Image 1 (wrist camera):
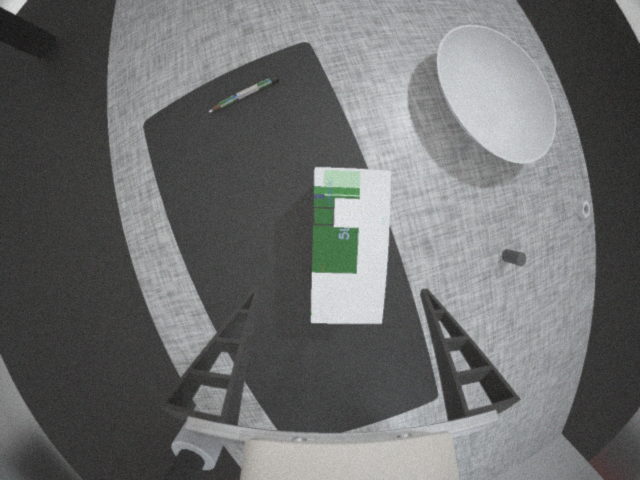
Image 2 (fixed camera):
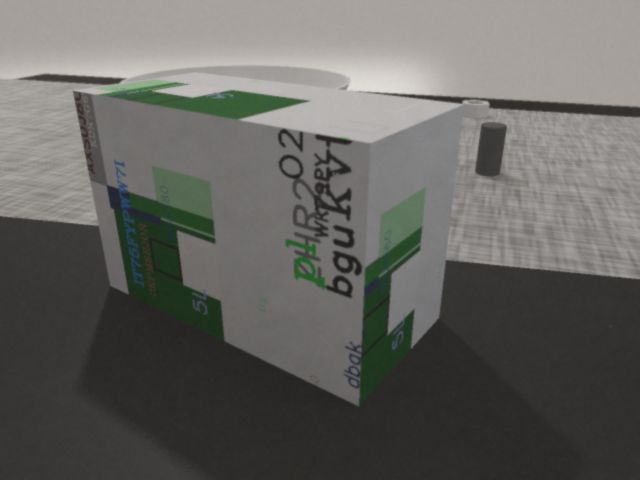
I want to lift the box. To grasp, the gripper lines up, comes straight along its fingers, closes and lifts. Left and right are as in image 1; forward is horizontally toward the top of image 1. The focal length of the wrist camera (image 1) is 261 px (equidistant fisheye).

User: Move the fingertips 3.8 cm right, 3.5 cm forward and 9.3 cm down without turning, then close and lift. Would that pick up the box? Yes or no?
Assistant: No

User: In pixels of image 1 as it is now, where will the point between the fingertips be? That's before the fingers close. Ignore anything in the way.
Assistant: (378, 222)

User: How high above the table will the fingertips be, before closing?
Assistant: 6.3 cm

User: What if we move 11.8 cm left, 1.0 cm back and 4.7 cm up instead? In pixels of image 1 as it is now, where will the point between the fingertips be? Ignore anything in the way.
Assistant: (109, 325)

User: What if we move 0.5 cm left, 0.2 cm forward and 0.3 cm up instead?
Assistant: (333, 290)

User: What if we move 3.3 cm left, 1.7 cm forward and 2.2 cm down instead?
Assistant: (287, 255)

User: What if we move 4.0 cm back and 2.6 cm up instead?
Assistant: (342, 380)

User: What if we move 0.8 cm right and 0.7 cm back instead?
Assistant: (357, 304)

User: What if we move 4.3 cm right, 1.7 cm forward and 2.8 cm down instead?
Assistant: (404, 253)

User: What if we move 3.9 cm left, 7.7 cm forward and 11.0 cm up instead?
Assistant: (136, 20)

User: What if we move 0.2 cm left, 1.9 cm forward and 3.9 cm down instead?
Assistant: (335, 248)
